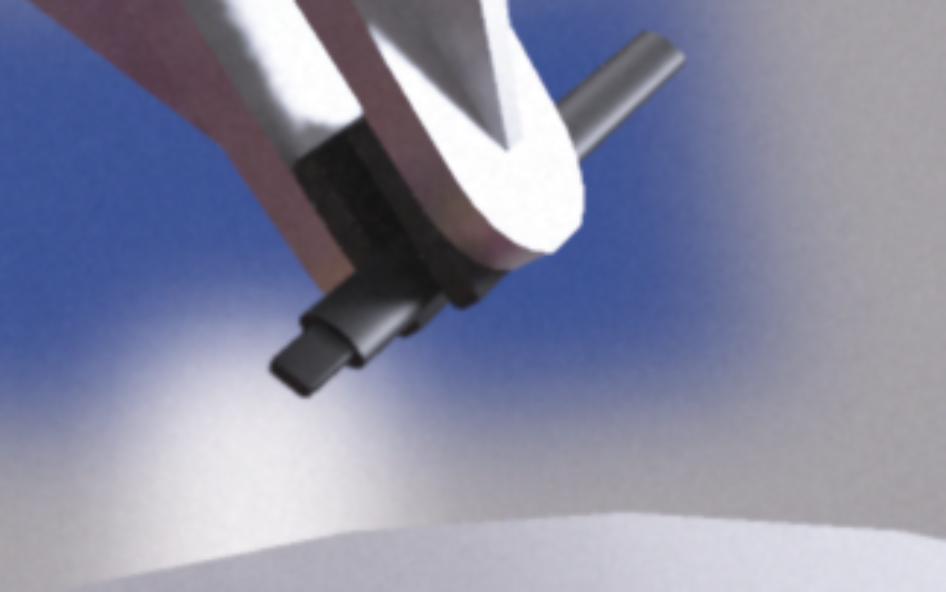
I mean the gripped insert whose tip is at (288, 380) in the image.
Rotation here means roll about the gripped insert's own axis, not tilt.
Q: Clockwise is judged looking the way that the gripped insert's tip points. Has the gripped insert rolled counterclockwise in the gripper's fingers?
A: No
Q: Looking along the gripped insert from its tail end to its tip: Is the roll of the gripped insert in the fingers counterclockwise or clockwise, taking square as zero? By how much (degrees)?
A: Clockwise, 25 degrees
